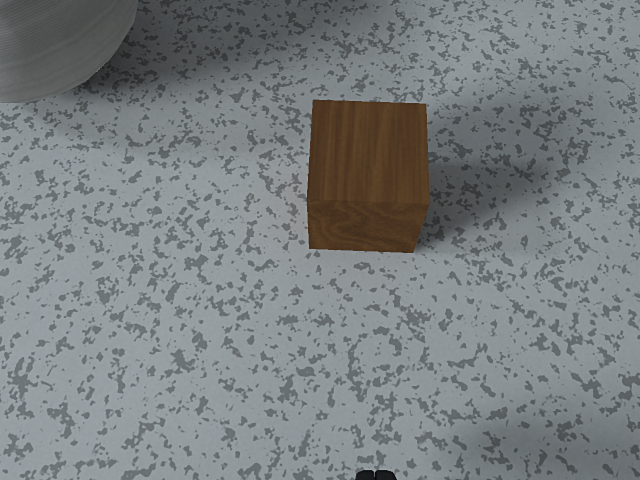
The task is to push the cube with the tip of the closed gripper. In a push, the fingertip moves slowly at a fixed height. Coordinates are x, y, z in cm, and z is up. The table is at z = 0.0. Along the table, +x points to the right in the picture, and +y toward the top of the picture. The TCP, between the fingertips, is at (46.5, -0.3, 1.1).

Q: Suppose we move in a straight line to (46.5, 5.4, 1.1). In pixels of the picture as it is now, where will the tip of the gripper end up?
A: (364, 208)

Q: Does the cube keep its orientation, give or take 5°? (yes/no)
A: yes
